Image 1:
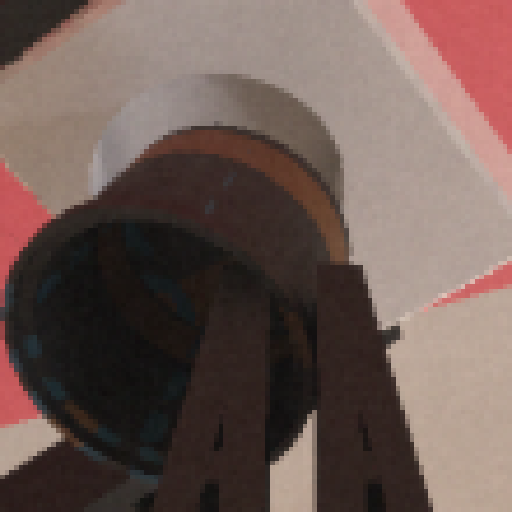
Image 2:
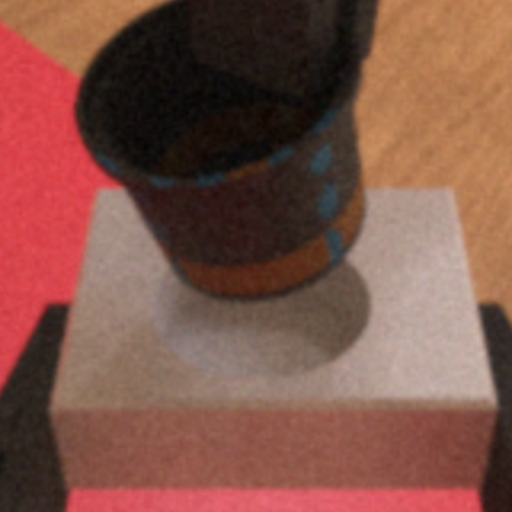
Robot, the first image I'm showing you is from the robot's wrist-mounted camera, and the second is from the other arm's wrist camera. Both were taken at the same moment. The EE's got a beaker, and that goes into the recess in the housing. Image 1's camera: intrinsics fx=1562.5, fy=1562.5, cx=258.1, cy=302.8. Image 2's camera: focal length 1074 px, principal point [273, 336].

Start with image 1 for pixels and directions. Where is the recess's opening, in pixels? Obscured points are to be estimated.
[217, 187]

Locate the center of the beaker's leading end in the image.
[231, 236]

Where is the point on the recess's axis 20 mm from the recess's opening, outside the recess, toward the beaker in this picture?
[209, 290]

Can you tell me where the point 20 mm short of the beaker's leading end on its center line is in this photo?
[166, 335]

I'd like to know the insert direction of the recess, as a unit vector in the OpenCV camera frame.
[0.02, -0.59, 0.81]

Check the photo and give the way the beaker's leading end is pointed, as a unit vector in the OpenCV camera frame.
[0.30, -0.51, 0.80]

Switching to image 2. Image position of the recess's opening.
[260, 300]

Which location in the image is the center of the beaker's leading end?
[262, 217]

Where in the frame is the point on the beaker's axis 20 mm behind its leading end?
[221, 98]

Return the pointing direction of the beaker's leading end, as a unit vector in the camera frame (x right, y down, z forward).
[0.21, 0.56, 0.80]

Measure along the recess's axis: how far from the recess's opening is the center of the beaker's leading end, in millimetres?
11.7 mm

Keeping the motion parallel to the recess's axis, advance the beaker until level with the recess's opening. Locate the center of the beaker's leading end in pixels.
[262, 289]

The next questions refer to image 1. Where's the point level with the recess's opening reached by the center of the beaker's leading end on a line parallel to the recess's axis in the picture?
[235, 178]

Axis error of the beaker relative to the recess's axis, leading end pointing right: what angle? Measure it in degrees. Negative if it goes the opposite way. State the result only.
17

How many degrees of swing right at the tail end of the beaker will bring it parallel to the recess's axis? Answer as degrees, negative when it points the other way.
17

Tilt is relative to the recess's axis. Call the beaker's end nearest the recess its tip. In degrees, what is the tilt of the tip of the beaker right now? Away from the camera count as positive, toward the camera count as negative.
+2°

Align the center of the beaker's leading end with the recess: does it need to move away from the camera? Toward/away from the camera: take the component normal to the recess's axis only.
Yes

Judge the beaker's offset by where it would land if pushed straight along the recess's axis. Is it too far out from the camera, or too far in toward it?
Too far in toward the camera, 1.3 mm.

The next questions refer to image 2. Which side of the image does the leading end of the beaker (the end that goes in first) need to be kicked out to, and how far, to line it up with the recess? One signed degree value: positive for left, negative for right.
12°

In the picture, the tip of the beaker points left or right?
right

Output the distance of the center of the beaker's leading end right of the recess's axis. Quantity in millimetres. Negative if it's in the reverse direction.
0.3

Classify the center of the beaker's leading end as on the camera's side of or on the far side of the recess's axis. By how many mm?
Far side, 2.3 mm

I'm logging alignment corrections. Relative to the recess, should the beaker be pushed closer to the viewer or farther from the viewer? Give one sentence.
It should be pushed closer to the viewer.
